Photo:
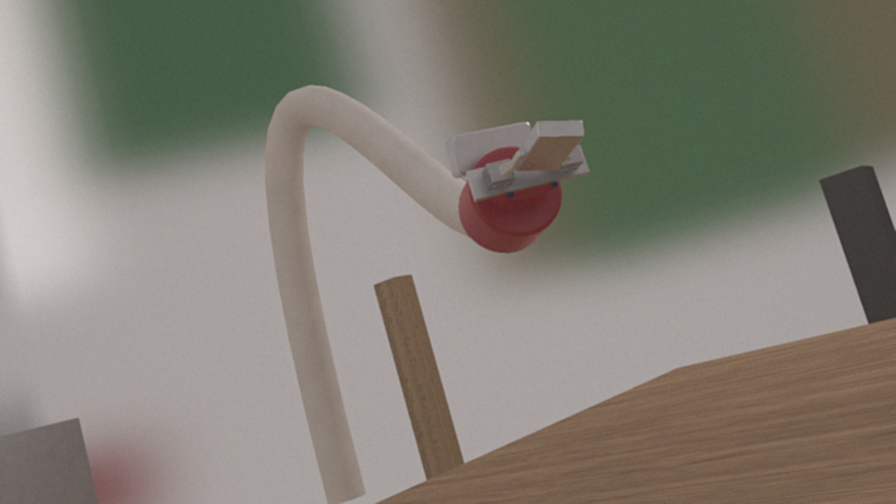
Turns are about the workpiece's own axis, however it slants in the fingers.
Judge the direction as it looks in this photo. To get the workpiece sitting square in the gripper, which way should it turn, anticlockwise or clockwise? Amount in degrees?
Anticlockwise, 12 degrees
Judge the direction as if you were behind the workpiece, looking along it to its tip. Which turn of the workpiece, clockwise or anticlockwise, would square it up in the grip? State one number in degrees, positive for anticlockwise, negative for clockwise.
-12
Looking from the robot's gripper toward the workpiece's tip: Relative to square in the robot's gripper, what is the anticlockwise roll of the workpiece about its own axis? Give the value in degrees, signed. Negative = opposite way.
+12
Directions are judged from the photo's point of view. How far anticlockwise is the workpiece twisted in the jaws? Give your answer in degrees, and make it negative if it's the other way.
-12
